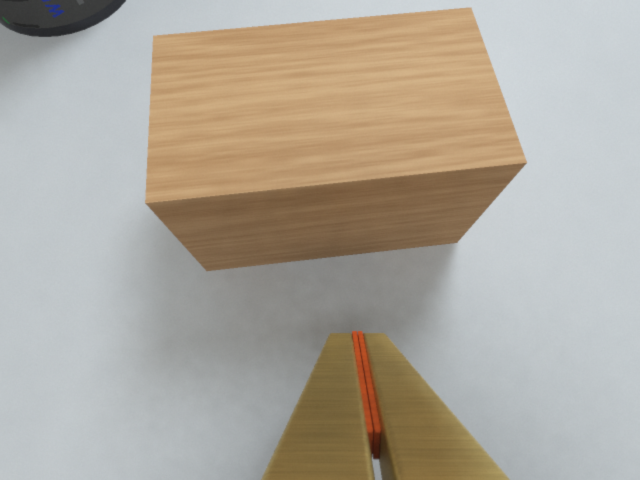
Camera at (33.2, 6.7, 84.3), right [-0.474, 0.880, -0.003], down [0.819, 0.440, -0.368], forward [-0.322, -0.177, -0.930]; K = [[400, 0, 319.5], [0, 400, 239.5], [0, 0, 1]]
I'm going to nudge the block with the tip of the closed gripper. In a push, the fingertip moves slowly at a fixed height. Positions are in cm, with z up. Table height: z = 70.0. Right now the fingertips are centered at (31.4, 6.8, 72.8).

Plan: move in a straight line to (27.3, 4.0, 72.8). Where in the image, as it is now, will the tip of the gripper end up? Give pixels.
(334, 188)

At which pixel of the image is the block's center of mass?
(325, 152)

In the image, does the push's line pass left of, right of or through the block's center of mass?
Through it

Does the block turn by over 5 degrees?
No.
